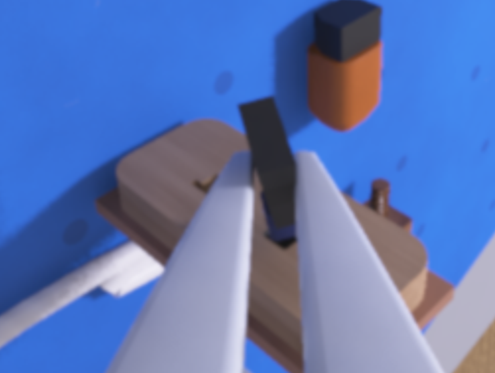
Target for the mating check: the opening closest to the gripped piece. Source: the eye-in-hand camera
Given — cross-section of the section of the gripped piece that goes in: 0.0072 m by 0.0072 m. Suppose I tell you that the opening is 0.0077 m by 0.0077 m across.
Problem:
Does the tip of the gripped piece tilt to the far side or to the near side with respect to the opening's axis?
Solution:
far side
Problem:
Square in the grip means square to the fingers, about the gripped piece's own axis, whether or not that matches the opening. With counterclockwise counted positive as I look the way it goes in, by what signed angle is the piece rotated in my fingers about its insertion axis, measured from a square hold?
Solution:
13°
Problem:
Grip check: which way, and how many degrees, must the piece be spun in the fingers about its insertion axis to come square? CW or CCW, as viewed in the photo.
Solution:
CW 13°
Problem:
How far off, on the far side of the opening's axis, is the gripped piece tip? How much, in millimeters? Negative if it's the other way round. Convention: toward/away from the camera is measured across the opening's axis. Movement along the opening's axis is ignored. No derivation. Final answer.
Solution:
-0.1
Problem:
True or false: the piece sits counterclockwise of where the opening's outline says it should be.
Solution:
False.
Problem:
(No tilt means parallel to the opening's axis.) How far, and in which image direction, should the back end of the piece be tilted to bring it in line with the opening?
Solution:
6° to the right
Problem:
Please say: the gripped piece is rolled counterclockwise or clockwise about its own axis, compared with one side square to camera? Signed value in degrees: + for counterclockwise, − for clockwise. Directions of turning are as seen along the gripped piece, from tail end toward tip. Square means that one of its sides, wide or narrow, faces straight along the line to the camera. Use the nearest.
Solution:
5
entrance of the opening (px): (284, 233)
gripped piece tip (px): (283, 226)
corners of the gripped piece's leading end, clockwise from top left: (264, 217), (294, 209), (302, 234), (271, 242)
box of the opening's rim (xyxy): [260, 217, 308, 251]
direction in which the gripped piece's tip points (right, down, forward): [0.13, 0.74, 0.66]
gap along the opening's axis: 2.5 mm
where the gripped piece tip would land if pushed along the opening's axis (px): (283, 234)
